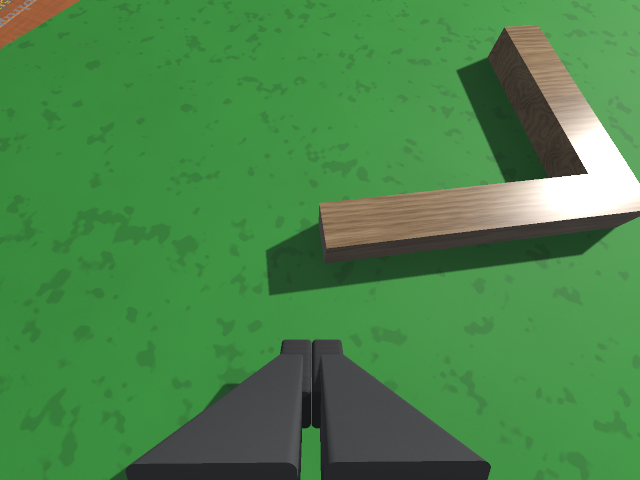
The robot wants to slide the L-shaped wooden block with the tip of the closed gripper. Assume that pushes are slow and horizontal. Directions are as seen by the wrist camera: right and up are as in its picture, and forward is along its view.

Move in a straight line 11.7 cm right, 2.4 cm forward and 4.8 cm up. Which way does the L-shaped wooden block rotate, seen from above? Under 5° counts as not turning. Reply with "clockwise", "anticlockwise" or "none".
none
